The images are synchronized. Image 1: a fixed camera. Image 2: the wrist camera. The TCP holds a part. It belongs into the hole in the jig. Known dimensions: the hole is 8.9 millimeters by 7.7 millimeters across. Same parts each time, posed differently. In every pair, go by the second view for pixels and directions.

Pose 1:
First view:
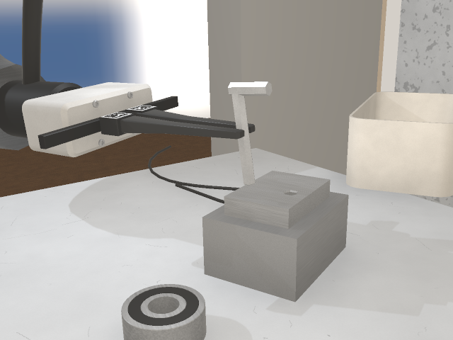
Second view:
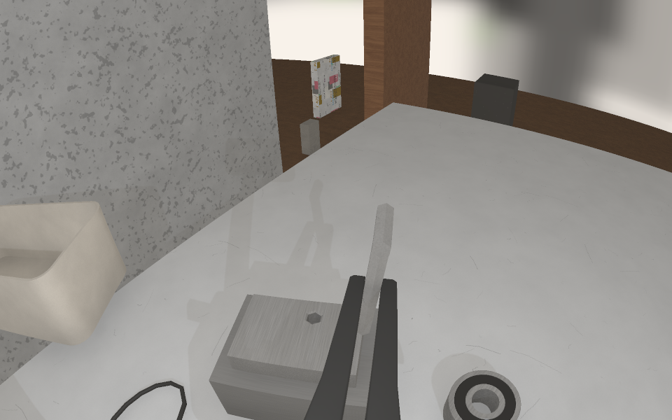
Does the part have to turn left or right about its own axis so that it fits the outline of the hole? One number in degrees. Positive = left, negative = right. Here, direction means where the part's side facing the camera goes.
0

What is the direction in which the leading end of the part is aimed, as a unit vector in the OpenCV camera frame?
[-0.08, 0.79, 0.61]

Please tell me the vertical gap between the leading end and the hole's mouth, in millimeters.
13

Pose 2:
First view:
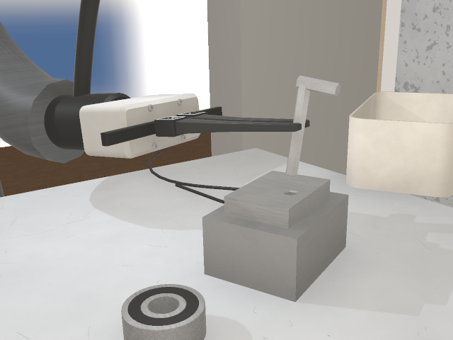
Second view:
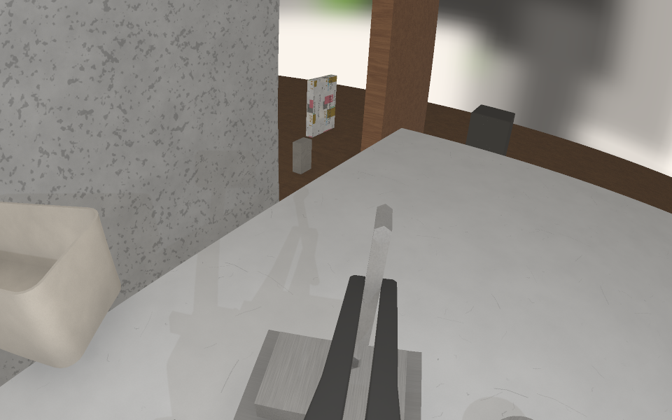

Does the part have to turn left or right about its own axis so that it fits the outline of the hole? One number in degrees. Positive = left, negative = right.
0

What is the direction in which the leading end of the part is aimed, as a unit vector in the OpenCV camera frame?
[-0.11, 0.92, 0.38]

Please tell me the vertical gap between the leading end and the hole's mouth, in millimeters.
14

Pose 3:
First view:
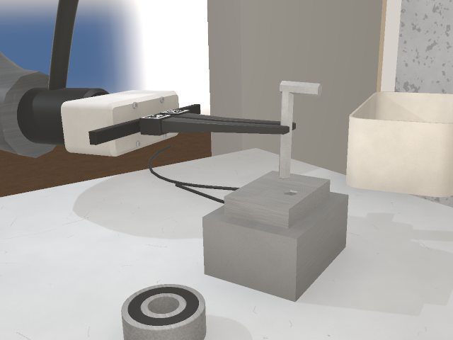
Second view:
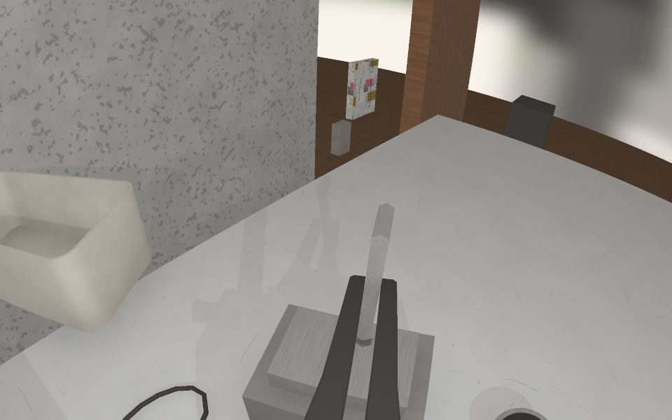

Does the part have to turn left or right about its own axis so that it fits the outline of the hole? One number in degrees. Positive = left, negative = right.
3

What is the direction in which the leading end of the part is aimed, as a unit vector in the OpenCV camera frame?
[-0.07, 0.85, 0.52]

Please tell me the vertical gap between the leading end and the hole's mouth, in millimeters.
10

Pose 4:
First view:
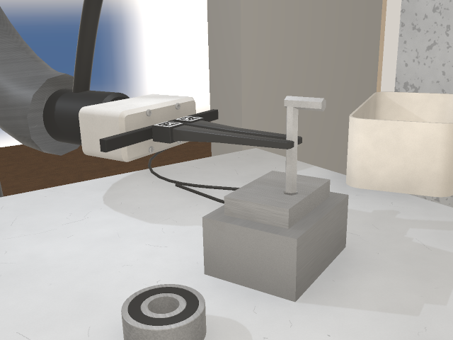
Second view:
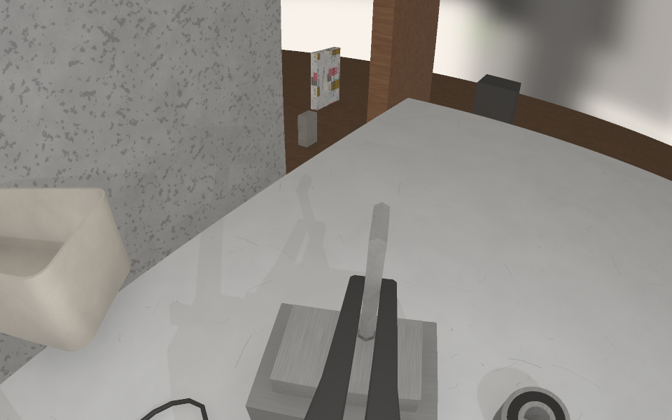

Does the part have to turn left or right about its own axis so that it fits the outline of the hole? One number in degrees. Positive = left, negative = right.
0

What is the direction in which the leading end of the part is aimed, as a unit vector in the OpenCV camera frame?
[-0.02, 0.82, 0.57]

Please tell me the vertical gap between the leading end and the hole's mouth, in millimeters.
0

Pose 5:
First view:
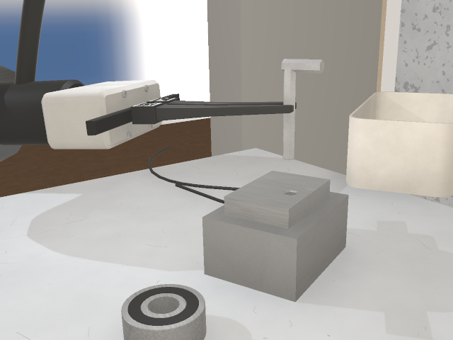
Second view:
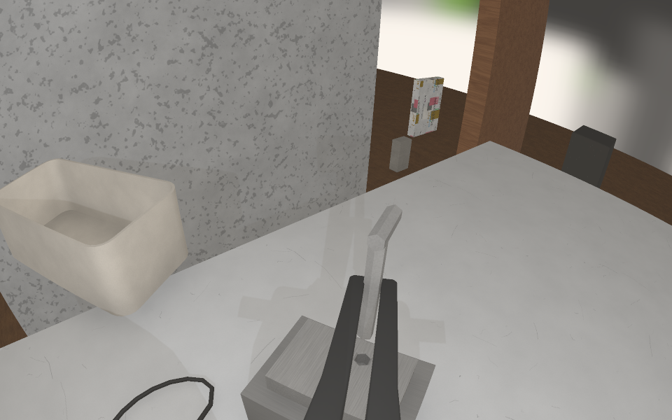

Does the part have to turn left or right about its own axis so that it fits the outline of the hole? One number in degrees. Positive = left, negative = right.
2

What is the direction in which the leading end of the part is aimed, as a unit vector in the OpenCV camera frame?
[-0.04, 0.85, 0.53]

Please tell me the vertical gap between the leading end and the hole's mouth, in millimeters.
23

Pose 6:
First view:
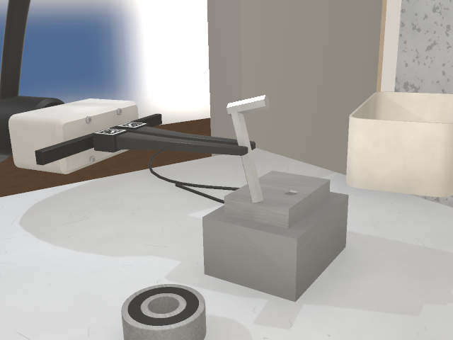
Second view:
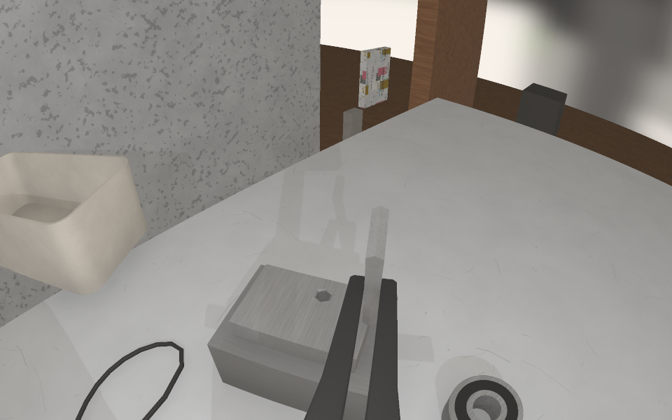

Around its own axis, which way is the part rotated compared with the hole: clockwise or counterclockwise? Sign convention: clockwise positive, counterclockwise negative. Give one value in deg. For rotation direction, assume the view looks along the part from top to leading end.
-8

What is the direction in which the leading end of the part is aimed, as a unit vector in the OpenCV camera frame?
[0.03, 0.66, 0.75]

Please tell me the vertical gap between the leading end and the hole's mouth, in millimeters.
1
